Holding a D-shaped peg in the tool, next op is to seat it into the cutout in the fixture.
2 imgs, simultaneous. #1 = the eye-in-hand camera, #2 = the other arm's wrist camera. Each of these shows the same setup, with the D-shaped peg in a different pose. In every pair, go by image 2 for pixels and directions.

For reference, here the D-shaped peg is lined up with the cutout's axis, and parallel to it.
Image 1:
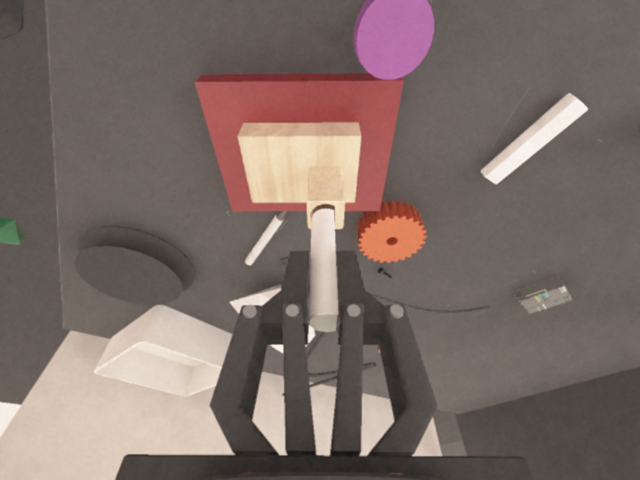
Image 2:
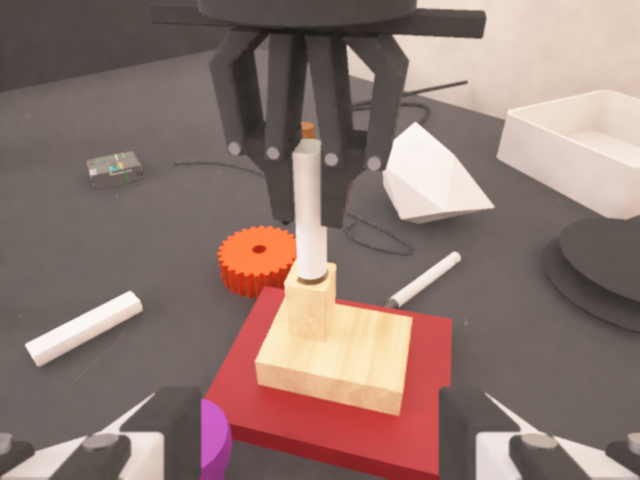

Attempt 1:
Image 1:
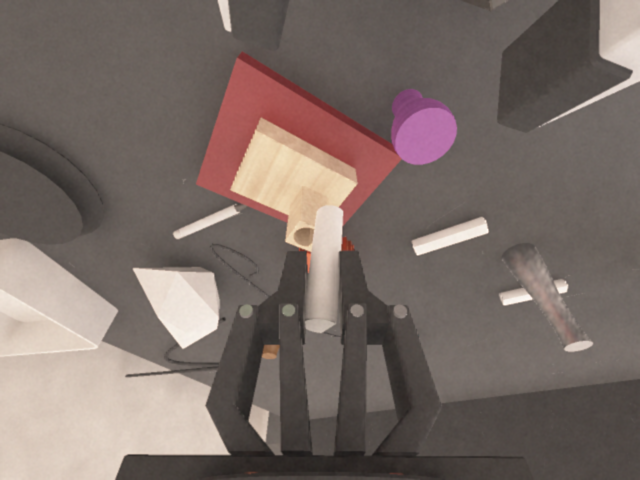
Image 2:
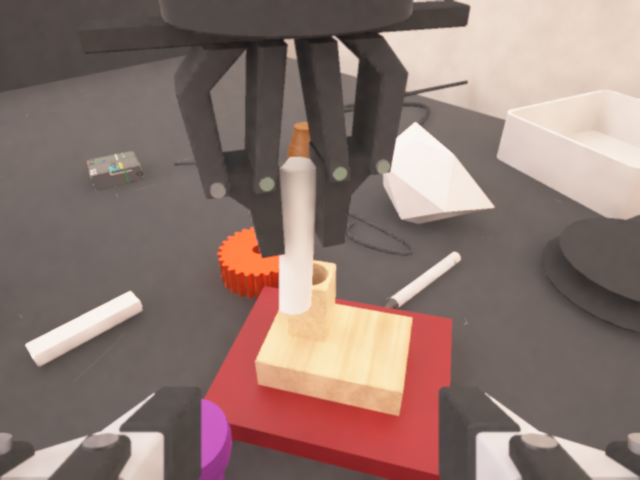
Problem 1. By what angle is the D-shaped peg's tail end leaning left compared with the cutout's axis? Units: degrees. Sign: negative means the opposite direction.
-3.5

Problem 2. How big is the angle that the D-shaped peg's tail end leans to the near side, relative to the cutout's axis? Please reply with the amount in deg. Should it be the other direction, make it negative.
-6.4

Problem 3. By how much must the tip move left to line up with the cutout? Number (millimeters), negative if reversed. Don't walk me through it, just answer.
-8
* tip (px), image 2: (293, 304)
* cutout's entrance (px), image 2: (310, 273)
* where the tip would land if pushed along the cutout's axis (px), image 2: (293, 311)

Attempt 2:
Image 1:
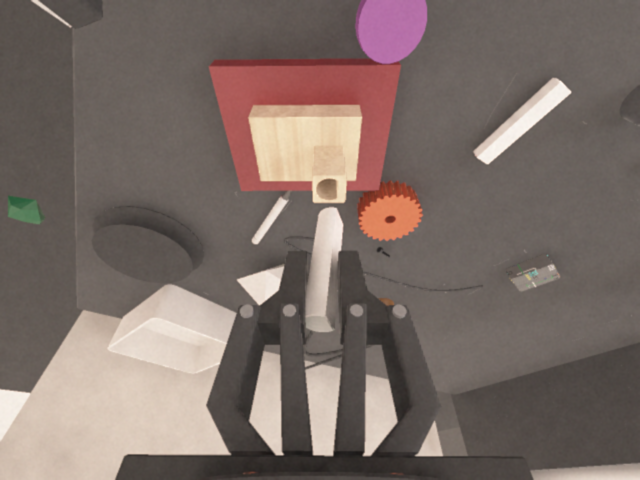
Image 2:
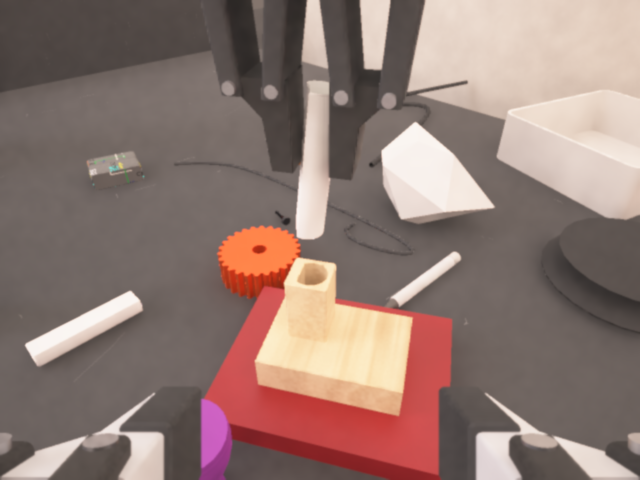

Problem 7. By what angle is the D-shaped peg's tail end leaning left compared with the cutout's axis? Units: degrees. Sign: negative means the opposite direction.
-5.8

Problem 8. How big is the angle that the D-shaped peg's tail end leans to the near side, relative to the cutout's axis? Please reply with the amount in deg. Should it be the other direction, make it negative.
1.3

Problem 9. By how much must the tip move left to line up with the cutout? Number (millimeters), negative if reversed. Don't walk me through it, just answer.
-1
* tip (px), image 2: (306, 229)
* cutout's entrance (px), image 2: (310, 273)
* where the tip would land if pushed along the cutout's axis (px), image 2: (307, 274)

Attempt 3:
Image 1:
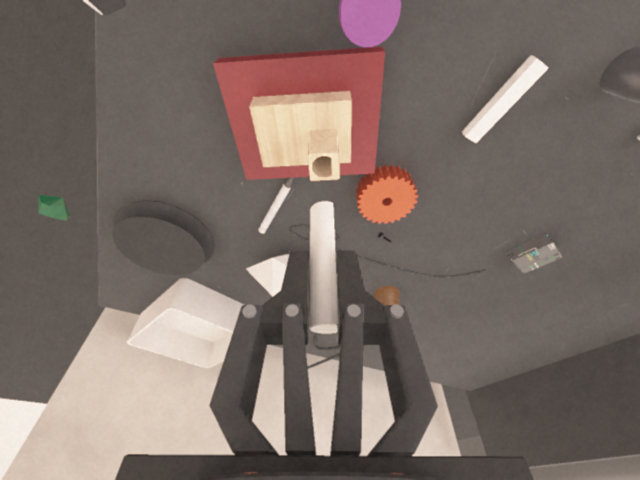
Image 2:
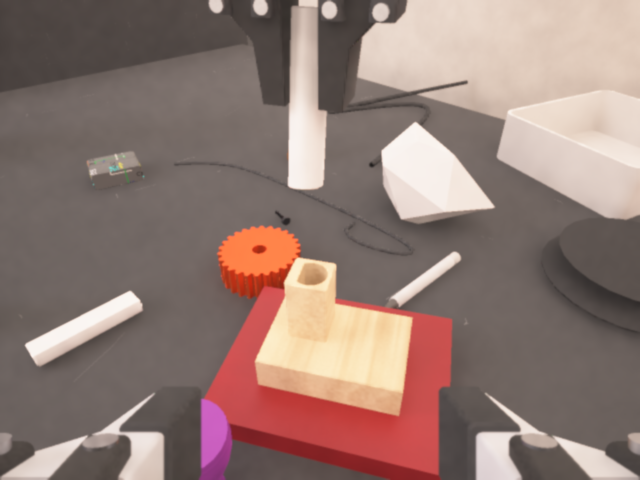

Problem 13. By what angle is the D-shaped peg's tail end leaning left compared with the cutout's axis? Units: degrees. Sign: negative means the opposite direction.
-3.2

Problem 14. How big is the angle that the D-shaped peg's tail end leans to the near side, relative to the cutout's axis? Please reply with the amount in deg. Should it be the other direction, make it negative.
-11.5

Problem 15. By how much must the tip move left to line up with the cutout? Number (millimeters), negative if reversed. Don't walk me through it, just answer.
-2
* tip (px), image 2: (304, 184)
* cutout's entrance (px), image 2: (310, 273)
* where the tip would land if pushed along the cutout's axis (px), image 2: (307, 280)

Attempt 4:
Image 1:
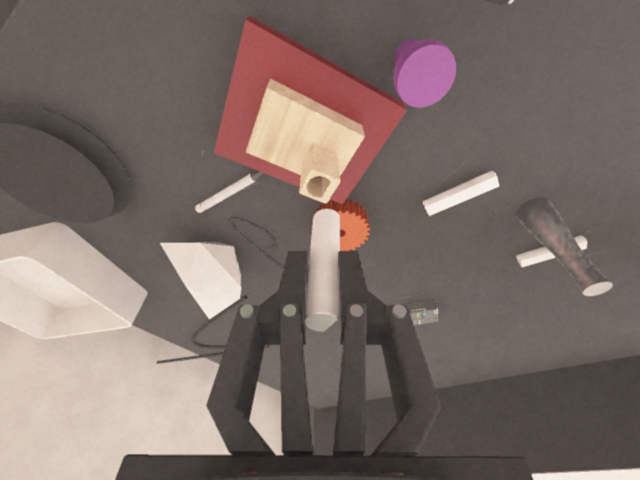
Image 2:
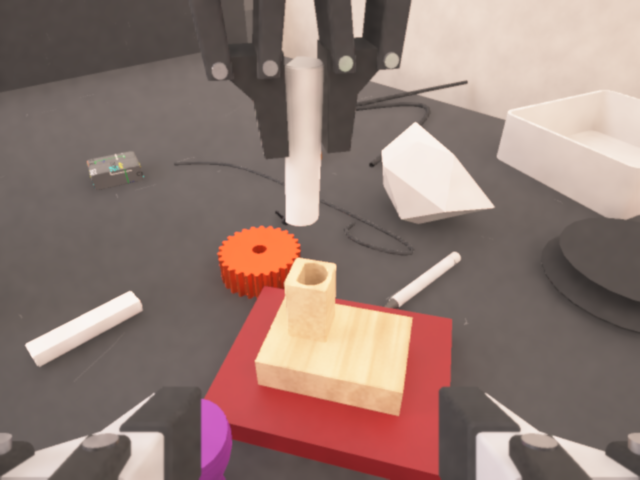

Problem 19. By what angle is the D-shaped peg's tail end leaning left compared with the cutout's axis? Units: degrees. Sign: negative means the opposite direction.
-2.4

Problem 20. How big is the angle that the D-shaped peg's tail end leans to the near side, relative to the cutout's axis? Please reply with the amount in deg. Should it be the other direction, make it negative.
0.1

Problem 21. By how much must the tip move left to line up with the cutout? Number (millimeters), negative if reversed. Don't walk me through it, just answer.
-4
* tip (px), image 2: (300, 216)
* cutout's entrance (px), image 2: (310, 273)
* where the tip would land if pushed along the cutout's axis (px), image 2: (302, 279)

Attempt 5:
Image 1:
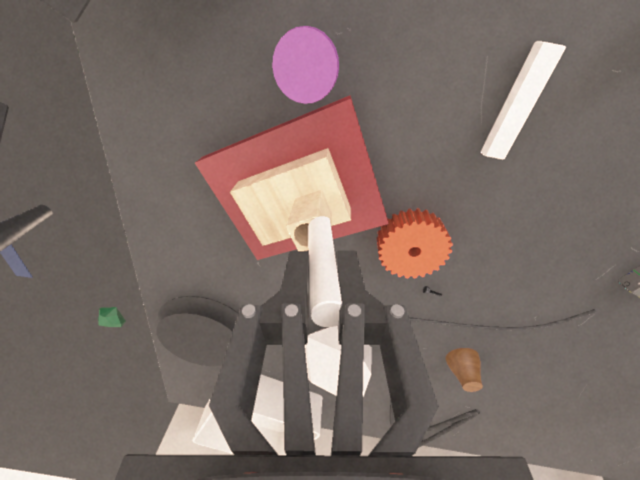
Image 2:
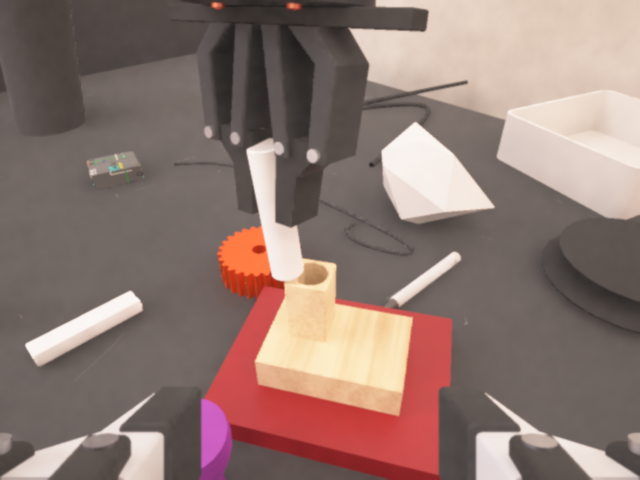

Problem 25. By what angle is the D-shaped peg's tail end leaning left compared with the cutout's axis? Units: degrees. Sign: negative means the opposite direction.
5.5

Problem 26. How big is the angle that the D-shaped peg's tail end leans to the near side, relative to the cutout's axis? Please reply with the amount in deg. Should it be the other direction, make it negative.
-4.6

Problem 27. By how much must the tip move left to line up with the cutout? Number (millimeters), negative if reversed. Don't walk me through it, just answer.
-11
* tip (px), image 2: (287, 271)
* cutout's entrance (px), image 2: (310, 273)
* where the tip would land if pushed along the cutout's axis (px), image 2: (287, 274)
